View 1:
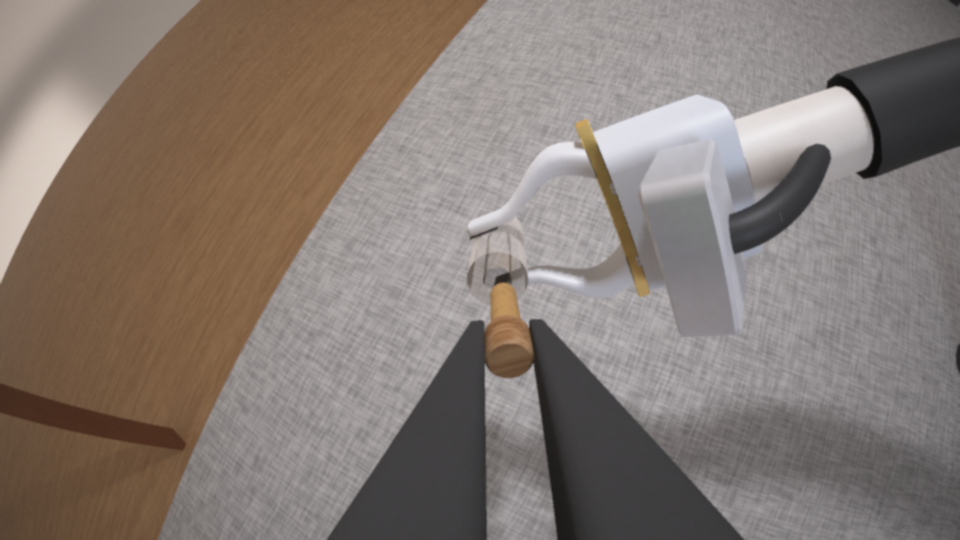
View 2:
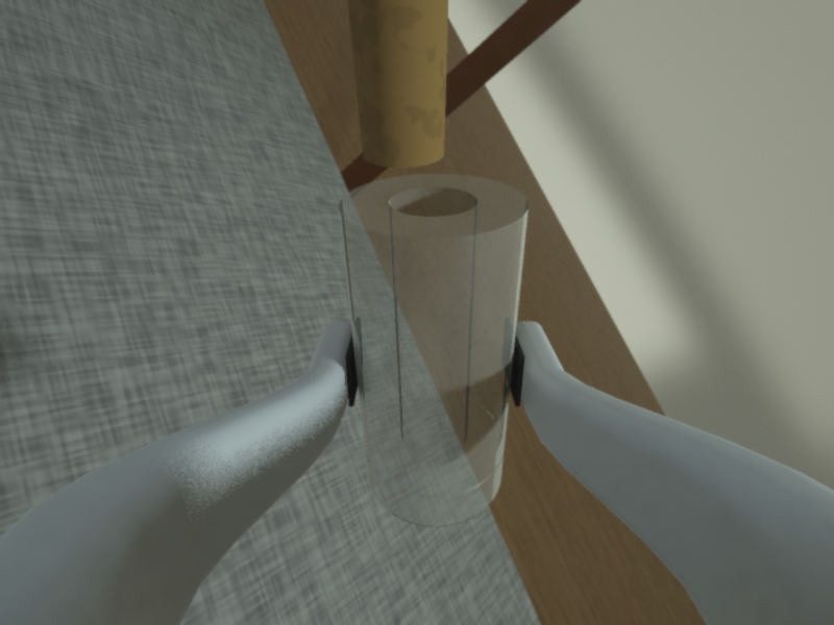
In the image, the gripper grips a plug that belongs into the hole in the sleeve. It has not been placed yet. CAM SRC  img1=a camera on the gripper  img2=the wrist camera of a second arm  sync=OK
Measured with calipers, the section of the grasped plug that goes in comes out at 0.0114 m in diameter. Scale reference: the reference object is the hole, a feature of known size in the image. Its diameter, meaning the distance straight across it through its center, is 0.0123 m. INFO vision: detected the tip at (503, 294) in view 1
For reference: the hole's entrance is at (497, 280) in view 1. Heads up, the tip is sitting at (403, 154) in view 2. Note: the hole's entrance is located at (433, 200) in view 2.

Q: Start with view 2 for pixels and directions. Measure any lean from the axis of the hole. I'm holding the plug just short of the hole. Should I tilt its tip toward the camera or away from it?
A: Toward the camera.

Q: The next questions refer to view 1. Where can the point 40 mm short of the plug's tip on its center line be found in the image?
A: (508, 350)

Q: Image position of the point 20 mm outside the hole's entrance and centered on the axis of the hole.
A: (496, 304)

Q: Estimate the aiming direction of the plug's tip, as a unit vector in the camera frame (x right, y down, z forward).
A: [0.00, -0.40, 0.91]

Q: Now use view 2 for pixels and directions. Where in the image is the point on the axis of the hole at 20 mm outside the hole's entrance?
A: (432, 37)

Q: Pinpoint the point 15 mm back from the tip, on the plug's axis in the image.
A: (399, 22)

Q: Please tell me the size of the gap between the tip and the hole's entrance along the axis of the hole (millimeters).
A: 7 mm

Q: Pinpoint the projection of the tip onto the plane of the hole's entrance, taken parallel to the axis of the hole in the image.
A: (405, 203)

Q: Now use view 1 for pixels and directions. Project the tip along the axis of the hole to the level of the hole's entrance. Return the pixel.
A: (503, 286)

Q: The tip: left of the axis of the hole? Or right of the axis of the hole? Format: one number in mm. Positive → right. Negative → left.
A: 2
